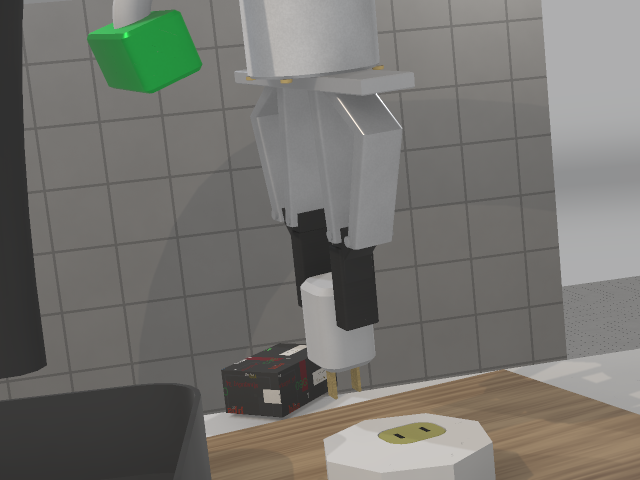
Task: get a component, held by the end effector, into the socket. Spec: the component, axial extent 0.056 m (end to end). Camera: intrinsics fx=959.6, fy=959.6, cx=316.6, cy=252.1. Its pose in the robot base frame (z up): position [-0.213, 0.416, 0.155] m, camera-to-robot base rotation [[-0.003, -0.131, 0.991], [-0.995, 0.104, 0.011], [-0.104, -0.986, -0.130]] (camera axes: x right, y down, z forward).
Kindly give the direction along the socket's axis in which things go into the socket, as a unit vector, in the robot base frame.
[0.00, 0.00, -1.00]
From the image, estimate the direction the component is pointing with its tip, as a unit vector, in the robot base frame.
[0.14, 0.01, -0.99]
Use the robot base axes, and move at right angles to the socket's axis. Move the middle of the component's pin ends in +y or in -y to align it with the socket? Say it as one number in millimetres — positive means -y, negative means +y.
+26.8
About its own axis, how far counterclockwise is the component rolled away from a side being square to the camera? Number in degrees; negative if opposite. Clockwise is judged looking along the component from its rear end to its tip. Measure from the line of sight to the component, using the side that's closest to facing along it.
+27.5
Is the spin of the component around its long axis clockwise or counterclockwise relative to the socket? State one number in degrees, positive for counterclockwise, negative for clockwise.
+2.3
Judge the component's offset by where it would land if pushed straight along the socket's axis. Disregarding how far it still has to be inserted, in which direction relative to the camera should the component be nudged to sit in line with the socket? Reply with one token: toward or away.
toward
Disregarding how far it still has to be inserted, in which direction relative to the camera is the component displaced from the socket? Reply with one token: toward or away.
away
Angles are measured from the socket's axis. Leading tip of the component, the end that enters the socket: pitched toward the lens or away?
Away
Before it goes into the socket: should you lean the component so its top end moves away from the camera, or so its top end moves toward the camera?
away
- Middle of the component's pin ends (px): (345, 393)
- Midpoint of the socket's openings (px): (411, 432)
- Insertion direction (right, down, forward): [0.10, 0.99, 0.13]
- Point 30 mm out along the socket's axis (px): (405, 365)
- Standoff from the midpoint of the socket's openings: 9.9 mm
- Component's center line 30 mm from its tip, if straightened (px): (338, 331)
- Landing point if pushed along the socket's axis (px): (347, 414)
